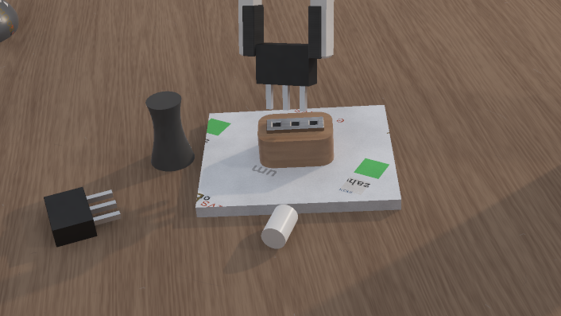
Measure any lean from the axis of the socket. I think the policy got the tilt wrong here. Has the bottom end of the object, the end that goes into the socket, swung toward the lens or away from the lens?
toward
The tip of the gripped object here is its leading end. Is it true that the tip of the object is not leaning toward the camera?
No
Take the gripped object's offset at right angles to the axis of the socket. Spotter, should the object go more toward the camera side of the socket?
Yes
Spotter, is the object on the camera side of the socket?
No
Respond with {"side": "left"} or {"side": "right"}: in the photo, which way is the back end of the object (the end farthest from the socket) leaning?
{"side": "right"}
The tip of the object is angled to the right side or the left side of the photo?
It is angled to the left side.
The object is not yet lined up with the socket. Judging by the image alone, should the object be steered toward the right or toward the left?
Toward the right
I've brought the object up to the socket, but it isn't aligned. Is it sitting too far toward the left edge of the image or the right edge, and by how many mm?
The left edge, 5.0 mm
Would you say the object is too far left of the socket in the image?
Yes
